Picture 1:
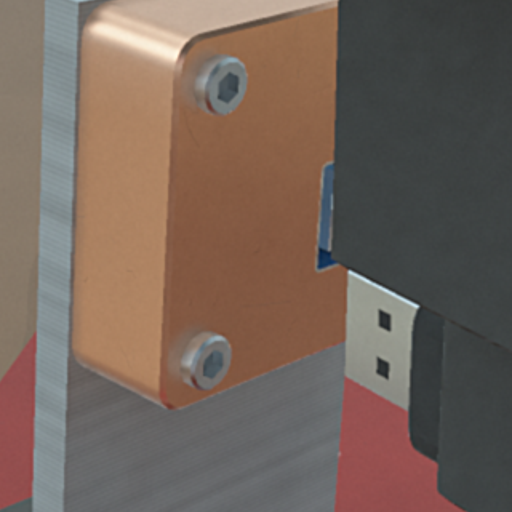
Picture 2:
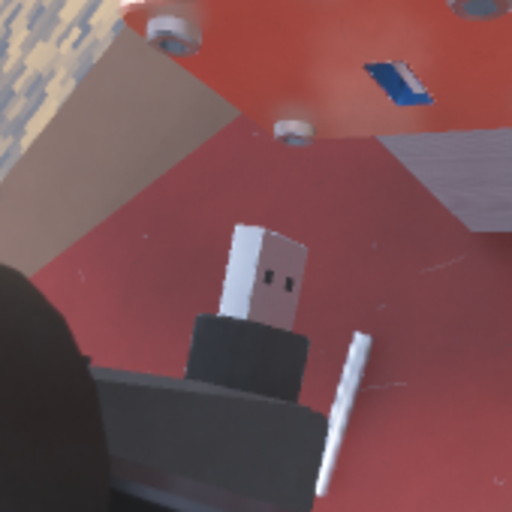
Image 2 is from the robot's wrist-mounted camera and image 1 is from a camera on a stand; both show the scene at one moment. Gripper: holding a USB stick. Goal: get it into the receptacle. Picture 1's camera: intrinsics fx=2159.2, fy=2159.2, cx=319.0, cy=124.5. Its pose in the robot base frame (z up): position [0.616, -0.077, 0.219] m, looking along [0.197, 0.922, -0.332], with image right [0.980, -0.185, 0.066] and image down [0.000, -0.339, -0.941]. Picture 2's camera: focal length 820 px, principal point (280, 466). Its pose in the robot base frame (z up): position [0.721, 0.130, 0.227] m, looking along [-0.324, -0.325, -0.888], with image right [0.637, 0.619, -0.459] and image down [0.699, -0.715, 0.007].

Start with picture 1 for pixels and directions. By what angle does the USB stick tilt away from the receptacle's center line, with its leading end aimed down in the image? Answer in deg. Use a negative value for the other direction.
-3
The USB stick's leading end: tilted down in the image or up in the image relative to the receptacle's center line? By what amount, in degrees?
Up, 3°
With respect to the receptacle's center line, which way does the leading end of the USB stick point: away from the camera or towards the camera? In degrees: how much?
Away, 5°
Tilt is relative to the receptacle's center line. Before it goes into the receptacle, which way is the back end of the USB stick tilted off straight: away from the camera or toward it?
The back end is tilted 5° toward the camera.
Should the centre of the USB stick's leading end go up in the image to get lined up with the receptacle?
Yes
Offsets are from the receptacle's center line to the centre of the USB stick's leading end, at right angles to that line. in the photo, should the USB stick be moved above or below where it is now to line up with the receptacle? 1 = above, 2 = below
1
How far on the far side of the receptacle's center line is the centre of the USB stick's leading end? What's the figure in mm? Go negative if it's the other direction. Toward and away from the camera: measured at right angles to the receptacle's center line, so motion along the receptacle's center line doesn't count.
-13.4
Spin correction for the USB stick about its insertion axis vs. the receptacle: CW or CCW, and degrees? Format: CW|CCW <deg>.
CW 4
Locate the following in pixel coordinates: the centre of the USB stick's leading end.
(361, 316)
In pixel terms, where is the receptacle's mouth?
(335, 213)
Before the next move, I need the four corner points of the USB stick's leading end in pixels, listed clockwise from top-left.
(346, 269), (379, 256), (375, 362), (343, 376)
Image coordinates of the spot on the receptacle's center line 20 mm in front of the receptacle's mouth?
(476, 270)
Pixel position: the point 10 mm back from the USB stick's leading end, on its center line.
(430, 353)
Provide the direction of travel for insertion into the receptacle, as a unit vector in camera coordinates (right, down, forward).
[-0.74, -0.27, 0.62]
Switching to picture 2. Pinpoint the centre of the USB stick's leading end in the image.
(273, 236)
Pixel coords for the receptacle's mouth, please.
(400, 84)
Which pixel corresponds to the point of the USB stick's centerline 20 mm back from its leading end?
(244, 383)
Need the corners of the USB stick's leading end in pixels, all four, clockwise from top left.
(234, 223), (263, 226), (309, 248), (282, 245)
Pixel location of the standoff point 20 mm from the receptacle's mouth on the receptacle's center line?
(380, 249)
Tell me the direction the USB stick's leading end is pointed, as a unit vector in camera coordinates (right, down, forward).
[0.20, -0.97, -0.12]
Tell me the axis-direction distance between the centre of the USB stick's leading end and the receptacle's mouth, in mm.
18.1 mm
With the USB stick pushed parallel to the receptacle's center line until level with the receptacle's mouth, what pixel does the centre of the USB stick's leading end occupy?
(288, 98)
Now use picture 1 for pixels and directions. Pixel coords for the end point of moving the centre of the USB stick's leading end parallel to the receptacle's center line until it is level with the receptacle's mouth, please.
(232, 260)
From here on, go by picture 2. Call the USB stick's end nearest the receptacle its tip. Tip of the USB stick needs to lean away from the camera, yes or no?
Yes
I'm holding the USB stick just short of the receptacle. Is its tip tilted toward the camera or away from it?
Toward the camera.
